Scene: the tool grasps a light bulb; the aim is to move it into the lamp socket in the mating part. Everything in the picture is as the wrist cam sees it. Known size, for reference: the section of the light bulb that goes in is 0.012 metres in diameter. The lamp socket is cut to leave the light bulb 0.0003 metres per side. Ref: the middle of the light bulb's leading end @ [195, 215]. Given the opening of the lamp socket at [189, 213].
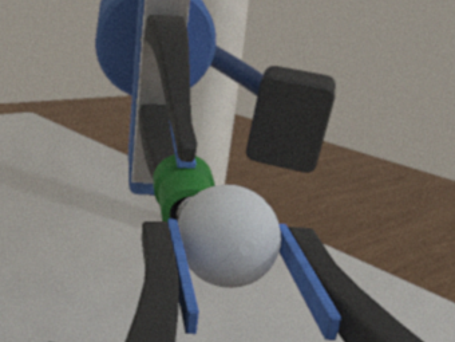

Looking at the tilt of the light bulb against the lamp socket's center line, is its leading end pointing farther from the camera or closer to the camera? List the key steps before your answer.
Leading end at [195, 215]
30 mm back along its center line: [231, 238]
If it were straight, that would be at [208, 278]
The difference has a component of 30.0 px closer to the camera
At about 3.2 px/mm, that's 30.0 / 3.2 = 9.4 mm
Its back end leans asin(9.4 / 30) = 18° that way, so its leading end points farther from the camera
Answer: farther
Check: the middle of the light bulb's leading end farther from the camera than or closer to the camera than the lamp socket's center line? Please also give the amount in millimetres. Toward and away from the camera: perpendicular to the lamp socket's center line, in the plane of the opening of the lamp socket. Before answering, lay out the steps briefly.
Leading end at [195, 215], lamp socket at [189, 213]
Gap along the axis ≈ 9.2 mm
Pushed straight in, it lands at [191, 199]
Its miss has a component of 13.7 px closer to the camera
Scale that way ≈ 2.69 px/mm
Offset = 13.7 / 2.69 = 5.1 mm
Answer: closer, 5.1 mm
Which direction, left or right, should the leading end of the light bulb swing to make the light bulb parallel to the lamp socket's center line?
right
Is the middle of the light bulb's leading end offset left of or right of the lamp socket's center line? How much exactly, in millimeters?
right, 1.7 mm
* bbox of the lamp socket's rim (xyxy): [169, 196, 209, 230]
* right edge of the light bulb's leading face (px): [213, 210]
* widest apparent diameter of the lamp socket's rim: 40 px
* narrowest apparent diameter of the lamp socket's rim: 33 px
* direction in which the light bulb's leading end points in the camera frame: [-0.13, -0.06, 0.99]
